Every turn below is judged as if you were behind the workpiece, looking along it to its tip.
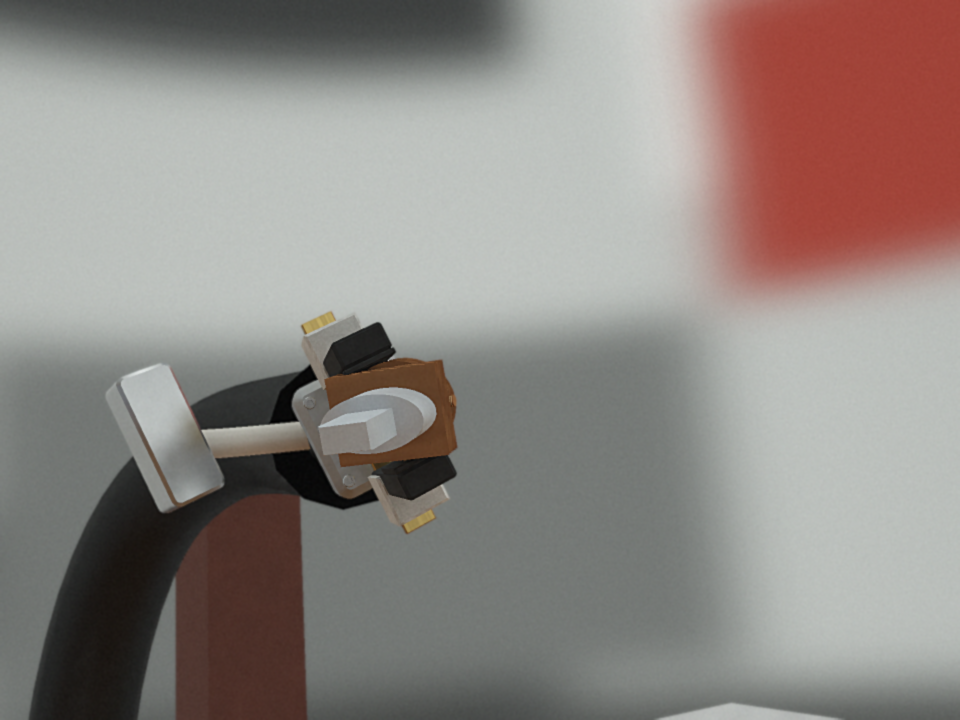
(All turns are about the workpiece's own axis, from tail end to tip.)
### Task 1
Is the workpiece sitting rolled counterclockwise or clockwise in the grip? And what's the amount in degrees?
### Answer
18 deg counterclockwise

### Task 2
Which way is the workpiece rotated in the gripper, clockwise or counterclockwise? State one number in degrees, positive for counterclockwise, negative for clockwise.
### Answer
18
